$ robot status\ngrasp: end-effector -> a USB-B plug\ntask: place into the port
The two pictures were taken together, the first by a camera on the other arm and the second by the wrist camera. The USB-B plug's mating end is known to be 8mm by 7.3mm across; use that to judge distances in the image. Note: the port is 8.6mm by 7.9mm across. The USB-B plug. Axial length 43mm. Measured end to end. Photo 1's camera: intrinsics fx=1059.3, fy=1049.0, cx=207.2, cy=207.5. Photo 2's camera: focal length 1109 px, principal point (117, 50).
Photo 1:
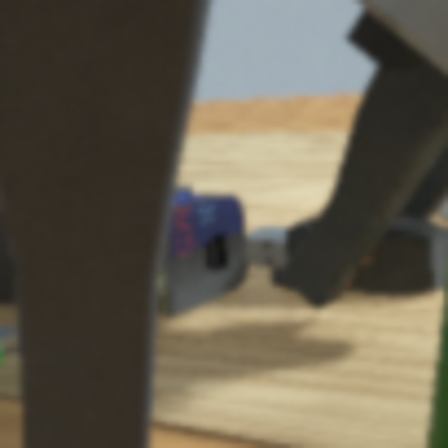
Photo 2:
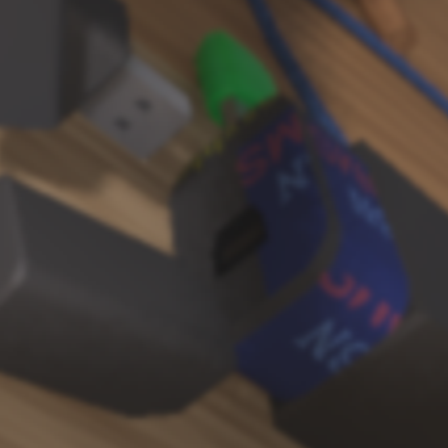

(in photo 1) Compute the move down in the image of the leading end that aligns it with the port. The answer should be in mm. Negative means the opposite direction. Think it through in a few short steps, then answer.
Leading end at (255, 247), port at (216, 253)
Gap along the axis ≈ 15.0 mm
Pushed straight in, it lands at (199, 243)
Its miss has a component of 8.1 px up in the image
Scale that way ≈ 4.45 px/mm
Offset = 8.1 / 4.45 = 1.8 mm
Answer: 1.8
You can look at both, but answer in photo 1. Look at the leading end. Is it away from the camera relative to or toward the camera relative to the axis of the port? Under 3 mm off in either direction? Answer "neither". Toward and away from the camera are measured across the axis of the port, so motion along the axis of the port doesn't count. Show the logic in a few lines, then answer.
Photo 1: leading end at (255, 247), port at (216, 253)
Photo 2: leading end at (166, 124), port at (237, 238)
Let g be the gap along the axis, d the offset away from photo 1's camera, and s the offset downward in photo 1
s ≈ -1.8 mm
In photo 1 it looks 8.0 mm out along the axis: 0.8 g + 0.6 d = 8.0
In photo 2 it looks 14.6 mm out along the axis: 0.84 g - 0.4 d + 0.36 s = 14.6
Solving: g = 15.0 mm, d = -6.6 mm
Answer: toward
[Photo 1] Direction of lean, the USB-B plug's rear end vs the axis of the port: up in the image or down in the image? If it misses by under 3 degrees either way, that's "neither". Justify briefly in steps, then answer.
Leading end at (255, 247)
30 mm back along its center line: (381, 256)
If it were straight, that would be at (381, 256)
The difference has a component of 0.0 px up in the image
At about 5.1 px/mm, that's 0.0 / 5.1 = 0.0 mm
Its rear end leans asin(0.0 / 30) = 0° that way
Answer: neither
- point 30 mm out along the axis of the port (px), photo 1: (332, 261)
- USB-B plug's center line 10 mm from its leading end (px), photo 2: (105, 75)
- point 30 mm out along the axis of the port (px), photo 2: (51, 98)
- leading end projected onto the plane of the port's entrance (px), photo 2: (252, 191)
